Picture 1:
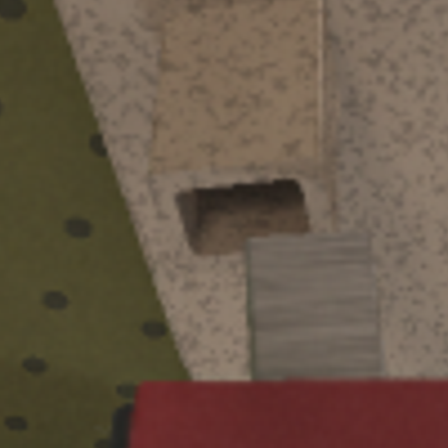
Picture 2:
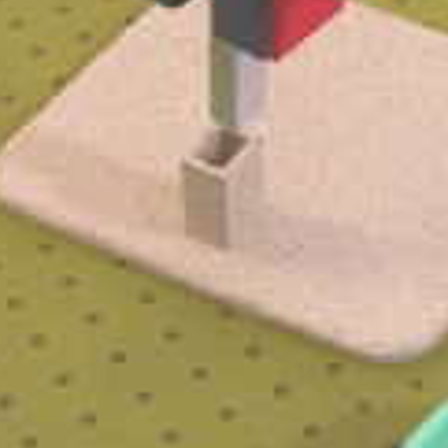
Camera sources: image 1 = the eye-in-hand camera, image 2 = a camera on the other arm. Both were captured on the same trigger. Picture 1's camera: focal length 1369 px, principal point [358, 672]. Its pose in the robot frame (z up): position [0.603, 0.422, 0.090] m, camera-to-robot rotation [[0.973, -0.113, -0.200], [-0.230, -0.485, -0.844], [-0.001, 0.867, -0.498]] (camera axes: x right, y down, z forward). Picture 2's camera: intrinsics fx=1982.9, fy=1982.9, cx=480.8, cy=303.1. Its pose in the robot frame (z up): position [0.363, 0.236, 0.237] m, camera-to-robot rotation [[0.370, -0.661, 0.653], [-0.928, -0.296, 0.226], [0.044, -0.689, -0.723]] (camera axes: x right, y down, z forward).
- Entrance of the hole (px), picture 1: [244, 219]
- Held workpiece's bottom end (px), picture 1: [309, 266]
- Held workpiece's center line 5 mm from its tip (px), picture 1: [313, 320]
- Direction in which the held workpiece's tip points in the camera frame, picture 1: [-0.08, -0.86, 0.50]
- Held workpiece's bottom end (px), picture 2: [238, 112]
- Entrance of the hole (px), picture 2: [221, 147]
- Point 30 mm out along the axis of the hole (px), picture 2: [211, 4]
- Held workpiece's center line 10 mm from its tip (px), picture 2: [238, 63]
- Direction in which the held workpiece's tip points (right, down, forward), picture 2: [-0.08, 0.73, 0.67]
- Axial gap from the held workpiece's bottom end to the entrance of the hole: 4.6 mm
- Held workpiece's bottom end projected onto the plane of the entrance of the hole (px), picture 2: [239, 133]
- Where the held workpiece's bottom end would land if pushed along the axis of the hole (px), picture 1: [310, 220]
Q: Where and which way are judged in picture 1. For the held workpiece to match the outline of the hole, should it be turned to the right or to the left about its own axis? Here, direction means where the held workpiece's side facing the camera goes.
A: Left
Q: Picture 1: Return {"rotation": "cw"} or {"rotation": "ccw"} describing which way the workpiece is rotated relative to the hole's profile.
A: {"rotation": "cw"}
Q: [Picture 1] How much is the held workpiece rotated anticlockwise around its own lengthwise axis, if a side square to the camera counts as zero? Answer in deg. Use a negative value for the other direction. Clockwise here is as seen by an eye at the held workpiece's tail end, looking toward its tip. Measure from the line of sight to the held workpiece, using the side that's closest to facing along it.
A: -1
